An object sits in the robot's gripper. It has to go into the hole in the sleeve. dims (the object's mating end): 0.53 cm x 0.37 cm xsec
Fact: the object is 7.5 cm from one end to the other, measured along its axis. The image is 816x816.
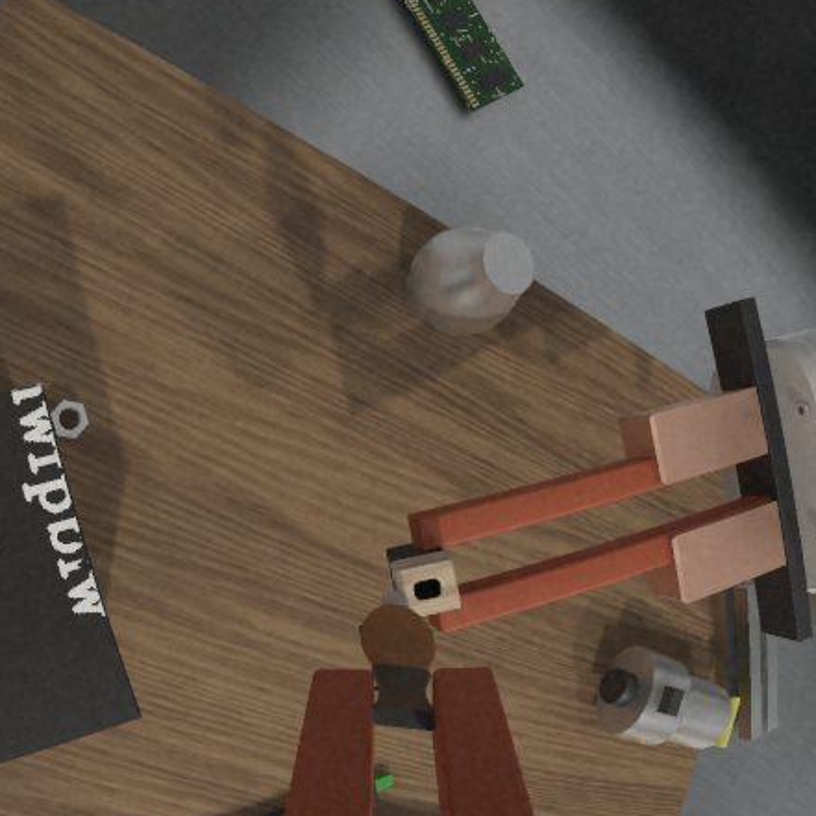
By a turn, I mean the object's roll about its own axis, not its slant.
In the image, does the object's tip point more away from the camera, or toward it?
Away
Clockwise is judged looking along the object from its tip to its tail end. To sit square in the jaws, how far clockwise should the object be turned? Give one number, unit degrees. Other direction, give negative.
9
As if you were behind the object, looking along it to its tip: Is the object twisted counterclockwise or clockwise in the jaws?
Clockwise
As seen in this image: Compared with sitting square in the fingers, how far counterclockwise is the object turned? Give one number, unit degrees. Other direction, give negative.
-9
